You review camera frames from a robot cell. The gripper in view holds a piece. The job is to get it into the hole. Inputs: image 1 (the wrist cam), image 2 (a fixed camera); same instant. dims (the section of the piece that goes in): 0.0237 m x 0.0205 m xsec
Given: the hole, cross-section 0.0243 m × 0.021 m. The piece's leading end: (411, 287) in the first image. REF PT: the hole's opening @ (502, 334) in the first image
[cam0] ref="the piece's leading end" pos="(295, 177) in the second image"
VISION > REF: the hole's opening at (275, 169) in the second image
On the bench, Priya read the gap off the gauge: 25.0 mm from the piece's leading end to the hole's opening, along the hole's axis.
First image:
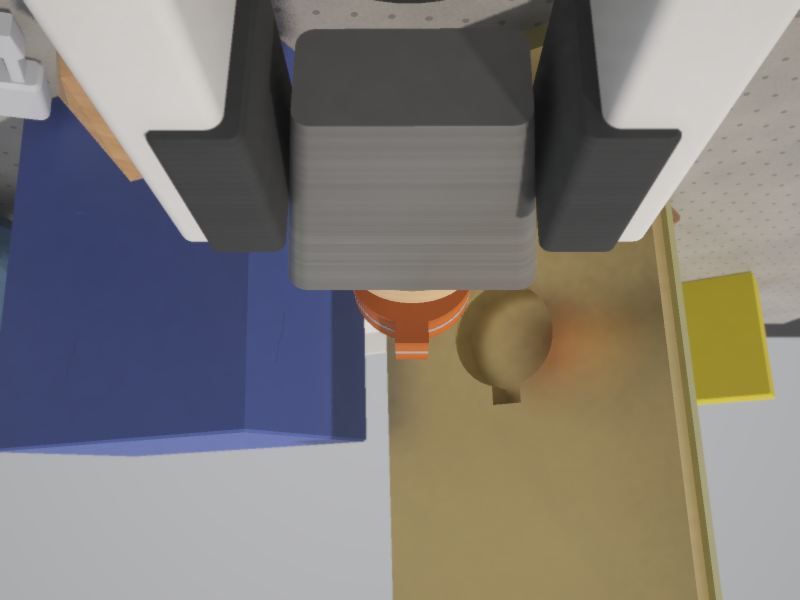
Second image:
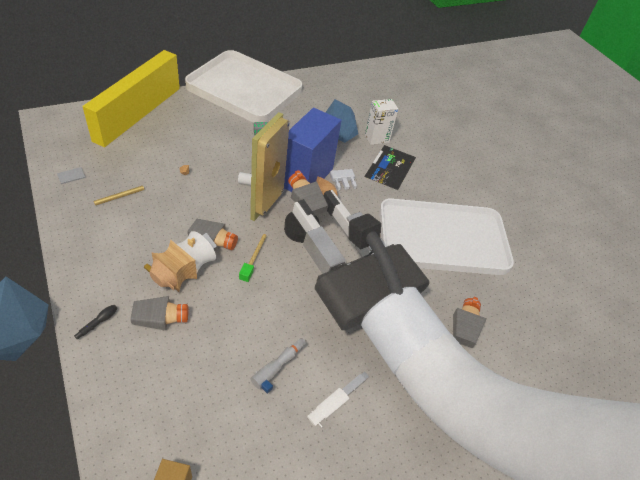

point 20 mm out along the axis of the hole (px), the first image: (456, 316)
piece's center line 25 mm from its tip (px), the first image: (412, 223)
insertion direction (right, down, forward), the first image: [0.52, 0.20, 0.83]
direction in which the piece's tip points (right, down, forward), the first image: [0.02, 0.35, 0.94]
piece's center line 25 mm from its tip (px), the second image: (305, 191)
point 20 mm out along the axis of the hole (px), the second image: (289, 175)
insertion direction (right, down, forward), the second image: [-0.89, -0.41, 0.22]
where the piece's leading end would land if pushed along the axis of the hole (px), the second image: (278, 170)
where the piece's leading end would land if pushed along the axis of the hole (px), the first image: (473, 313)
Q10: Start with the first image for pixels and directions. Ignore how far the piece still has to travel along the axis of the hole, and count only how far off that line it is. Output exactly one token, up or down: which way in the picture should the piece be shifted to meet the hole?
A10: down
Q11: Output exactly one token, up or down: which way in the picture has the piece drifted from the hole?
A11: up
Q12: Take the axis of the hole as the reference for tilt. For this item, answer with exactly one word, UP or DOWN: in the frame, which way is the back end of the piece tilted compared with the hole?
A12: UP
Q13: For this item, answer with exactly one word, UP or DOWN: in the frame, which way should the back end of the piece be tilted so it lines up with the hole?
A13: DOWN
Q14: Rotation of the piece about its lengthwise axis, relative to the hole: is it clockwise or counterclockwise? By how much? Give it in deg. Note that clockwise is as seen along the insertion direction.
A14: 0.3 deg clockwise
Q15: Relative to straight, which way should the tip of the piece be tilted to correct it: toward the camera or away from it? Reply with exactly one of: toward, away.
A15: toward
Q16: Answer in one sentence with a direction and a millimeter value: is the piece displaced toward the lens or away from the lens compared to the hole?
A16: It is displaced 7.8 mm away from the lens.
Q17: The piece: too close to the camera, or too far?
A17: Too far
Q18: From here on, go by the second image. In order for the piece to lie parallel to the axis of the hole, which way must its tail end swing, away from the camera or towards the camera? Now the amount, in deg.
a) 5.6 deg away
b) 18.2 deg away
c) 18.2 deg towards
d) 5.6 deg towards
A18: b
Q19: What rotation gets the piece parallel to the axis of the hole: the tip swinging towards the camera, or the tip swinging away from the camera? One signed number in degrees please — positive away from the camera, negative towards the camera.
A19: -18.2
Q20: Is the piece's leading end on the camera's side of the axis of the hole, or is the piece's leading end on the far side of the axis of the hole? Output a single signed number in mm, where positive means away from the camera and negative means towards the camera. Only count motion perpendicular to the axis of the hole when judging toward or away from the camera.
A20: 7.9
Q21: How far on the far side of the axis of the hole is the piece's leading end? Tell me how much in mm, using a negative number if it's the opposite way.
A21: 7.9
